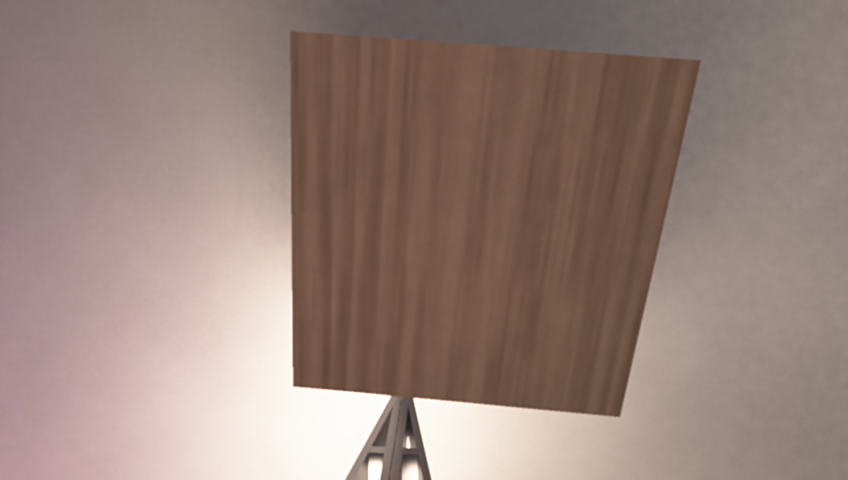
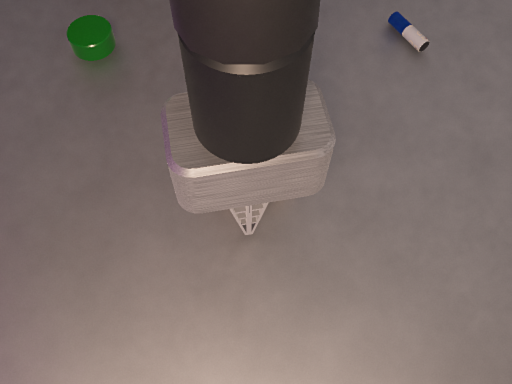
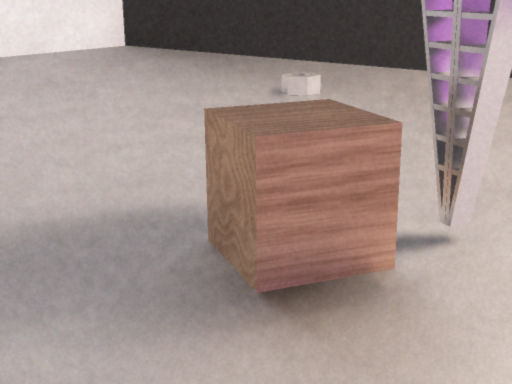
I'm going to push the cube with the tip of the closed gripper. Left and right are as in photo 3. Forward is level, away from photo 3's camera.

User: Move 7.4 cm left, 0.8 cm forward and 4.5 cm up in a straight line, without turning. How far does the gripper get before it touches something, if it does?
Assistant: About 4.3 cm
